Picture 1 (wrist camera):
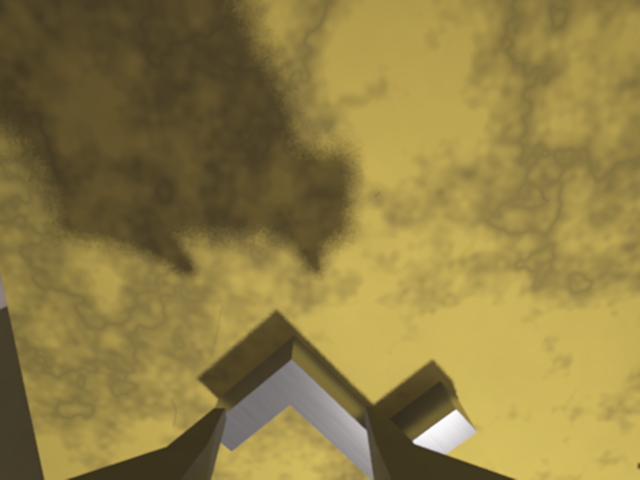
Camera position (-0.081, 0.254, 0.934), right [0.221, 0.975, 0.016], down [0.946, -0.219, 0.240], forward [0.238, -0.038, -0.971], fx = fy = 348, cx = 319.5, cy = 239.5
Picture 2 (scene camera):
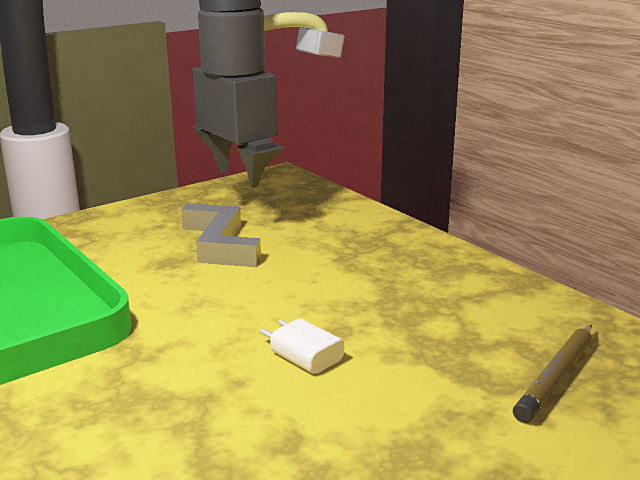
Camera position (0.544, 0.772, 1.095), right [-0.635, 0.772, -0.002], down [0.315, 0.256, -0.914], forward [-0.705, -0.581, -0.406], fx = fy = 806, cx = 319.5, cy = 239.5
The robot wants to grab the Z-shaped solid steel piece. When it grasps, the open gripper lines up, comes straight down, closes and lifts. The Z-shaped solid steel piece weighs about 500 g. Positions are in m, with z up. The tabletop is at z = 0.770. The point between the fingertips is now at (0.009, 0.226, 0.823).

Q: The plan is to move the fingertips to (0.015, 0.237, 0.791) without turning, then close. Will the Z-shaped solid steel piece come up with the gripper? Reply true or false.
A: false

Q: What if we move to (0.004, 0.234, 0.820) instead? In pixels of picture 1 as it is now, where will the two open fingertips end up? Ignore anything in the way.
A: (244, 392) and (381, 391)

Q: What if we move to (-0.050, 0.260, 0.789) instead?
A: (283, 224) and (405, 224)

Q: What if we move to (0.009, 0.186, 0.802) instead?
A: (149, 397) and (269, 396)

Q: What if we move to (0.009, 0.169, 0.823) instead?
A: (82, 442) and (220, 441)

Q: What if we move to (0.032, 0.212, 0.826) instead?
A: (205, 476) and (341, 475)

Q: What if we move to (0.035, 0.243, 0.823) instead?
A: (287, 458) and (420, 457)
